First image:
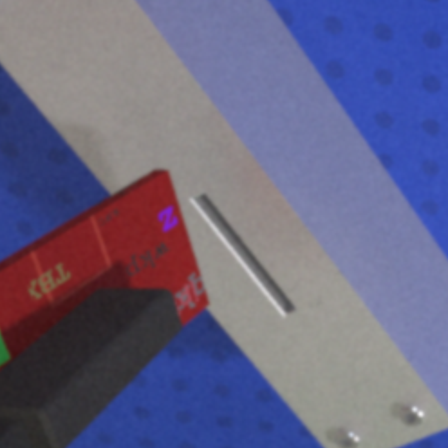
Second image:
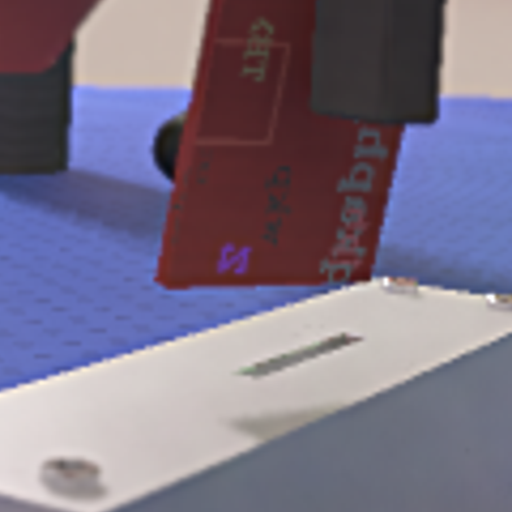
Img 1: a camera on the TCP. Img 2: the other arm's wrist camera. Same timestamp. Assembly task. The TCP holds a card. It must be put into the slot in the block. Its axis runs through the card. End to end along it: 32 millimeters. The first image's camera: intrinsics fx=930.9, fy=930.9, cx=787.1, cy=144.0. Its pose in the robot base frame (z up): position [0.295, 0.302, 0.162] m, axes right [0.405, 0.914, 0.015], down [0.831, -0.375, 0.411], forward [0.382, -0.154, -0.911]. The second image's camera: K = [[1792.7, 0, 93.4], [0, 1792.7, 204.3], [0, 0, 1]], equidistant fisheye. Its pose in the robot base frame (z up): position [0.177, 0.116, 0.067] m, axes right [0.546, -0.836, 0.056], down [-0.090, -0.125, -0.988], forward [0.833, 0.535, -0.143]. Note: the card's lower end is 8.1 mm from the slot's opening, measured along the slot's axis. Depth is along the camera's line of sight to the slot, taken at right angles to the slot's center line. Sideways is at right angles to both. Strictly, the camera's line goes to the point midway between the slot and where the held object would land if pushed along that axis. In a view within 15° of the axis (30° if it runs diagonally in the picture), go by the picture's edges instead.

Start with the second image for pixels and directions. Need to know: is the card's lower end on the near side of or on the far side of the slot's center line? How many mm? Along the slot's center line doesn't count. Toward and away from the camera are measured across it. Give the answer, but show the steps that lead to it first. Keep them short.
The second image: leading end at [265, 283], slot at [305, 353]
The first image: leading end at [184, 238], slot at [245, 256]
Let g be the gap along the axis, d the offset away from the second image's camera, and s the offset to the right in the second image
s ≈ -4.3 mm
In the second image it looks 6.3 mm out along the axis: 0.98 g + 0.22 d = 6.3
In the first image it looks -8.1 mm across the axis (right is positive): 0.99 d + 0.13 s = -8.1
Solving: g = 8.1 mm, d = -7.6 mm
Final answer: near side, 7.6 mm
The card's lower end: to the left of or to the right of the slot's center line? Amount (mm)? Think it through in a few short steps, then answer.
Leading end at [265, 283], slot at [305, 353]
Gap along the axis ≈ 8.1 mm
Pushed straight in, it lands at [259, 367]
Its miss has a component of 44.7 px left
Scale that way ≈ 10.39 px/mm
Offset = 44.7 / 10.39 = 4.3 mm
Final answer: left, 4.3 mm
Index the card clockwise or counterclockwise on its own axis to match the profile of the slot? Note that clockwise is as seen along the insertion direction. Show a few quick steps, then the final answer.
Across its leading end, its midline runs from [159, 286] to [362, 280]
Matched to the slot, that would run from [201, 306] to [322, 262]
So it's rolled about 25° clockwise
Final answer: counterclockwise
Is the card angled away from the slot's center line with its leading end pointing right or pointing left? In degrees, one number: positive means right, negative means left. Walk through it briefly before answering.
Leading end at [265, 283]
20 mm back along its center line: [309, 76]
If it were straight, that would be at [280, 69]
The difference has a component of 29.4 px right
At about 10.96 px/mm, that's 29.4 / 10.96 = 2.7 mm
Its tail end leans asin(2.7 / 20) = 8° that way, so its leading end points left
Final answer: -8
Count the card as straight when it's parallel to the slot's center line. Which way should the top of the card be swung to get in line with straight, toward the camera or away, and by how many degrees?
Away from the camera, 7°
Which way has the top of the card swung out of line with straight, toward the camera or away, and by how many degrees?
Toward the camera, 7°
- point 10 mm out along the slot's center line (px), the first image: [212, 290]
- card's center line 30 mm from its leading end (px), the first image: [7, 363]
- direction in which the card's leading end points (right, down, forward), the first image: [0.16, -0.43, 0.89]
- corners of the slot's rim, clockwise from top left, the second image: [235, 372], [346, 332], [367, 336], [258, 377]
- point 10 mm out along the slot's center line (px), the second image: [313, 253]
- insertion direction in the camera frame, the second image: [-0.06, 0.99, 0.14]
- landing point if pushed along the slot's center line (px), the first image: [213, 212]
